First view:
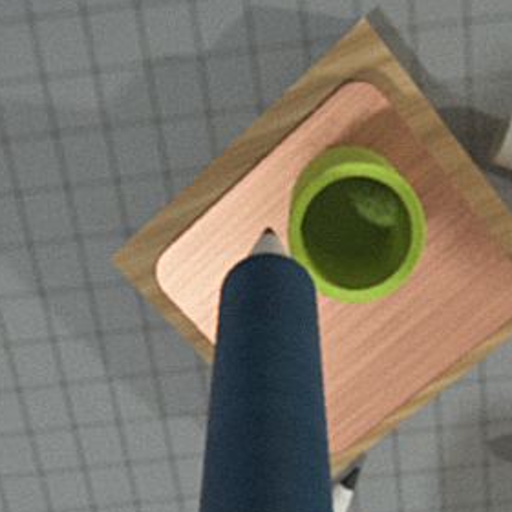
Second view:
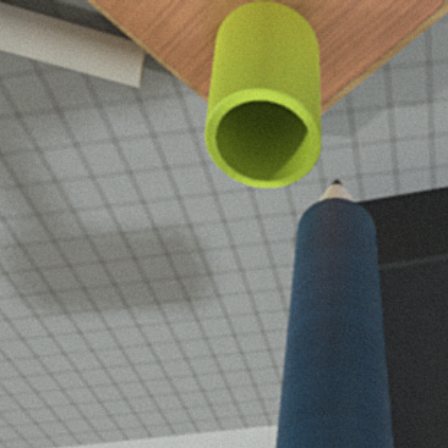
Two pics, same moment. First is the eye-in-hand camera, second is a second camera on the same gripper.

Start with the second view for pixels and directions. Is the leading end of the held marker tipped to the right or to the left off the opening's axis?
Right
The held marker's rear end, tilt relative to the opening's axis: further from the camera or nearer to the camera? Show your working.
Leading end at (336, 182)
50 mm back along its center line: (335, 301)
If it were straight, that would be at (344, 356)
The difference has a component of 47.1 px nearer to the camera
At about 3.61 px/mm, that's 47.1 / 3.61 = 13.0 mm
Its rear end leans asin(13.0 / 50) = 15° that way, so its leading end points further from the camera
Answer: Nearer
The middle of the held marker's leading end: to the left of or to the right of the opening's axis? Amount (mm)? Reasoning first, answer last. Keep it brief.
Leading end at (336, 182), opening at (263, 142)
Gap along the axis ≈ 11.6 mm
Pushed straight in, it lands at (335, 150)
Its miss has a component of 71.6 px to the right
Scale that way ≈ 4.31 px/mm
Offset = 71.6 / 4.31 = 16.6 mm
Answer: Right, 16.6 mm
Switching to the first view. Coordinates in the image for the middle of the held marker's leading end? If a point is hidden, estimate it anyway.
(268, 230)
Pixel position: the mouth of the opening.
(356, 234)
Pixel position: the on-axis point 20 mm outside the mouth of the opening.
(362, 253)
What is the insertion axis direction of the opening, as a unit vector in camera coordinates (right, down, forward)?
[-0.01, -0.41, 0.91]
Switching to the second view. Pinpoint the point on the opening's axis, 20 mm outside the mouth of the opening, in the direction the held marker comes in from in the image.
(261, 199)
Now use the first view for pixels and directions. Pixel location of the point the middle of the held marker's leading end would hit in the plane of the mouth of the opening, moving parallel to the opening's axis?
(270, 220)
